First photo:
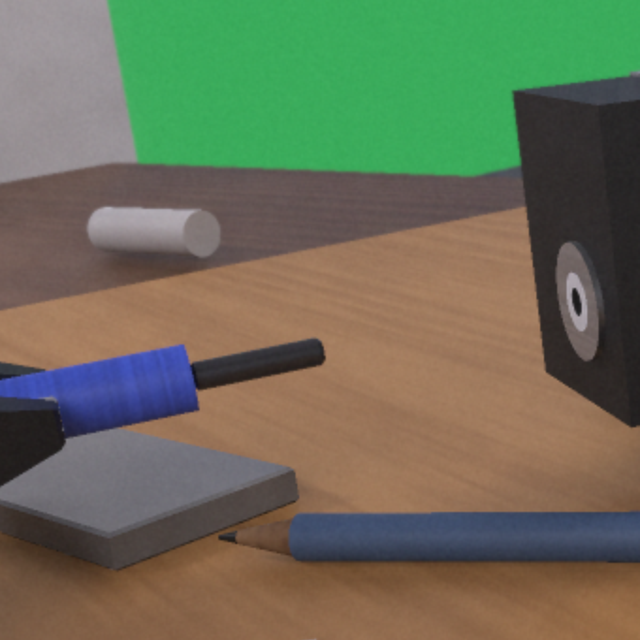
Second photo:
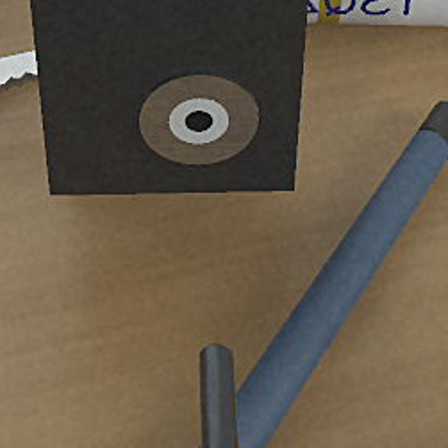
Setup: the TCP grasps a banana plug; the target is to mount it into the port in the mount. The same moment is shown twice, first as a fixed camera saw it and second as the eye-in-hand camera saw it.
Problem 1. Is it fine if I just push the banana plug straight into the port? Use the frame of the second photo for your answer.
Yes. It's lined up and straight, so slide it straight in.
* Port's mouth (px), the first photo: [576, 302]
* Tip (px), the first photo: [322, 350]
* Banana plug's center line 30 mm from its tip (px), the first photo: [99, 396]
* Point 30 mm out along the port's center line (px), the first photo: [377, 337]
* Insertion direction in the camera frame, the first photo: [0.91, -0.19, 0.36]
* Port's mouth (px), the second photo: [198, 121]
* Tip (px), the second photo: [215, 350]
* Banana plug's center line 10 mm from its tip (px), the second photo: [219, 435]
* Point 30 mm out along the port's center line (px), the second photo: [210, 291]
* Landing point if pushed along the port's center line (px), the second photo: [200, 123]
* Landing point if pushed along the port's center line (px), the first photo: [577, 305]
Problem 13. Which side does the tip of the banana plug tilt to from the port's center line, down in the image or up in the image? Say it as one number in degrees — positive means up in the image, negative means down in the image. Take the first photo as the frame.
1
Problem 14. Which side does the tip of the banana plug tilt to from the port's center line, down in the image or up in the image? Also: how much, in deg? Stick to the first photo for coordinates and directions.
Up, 1°
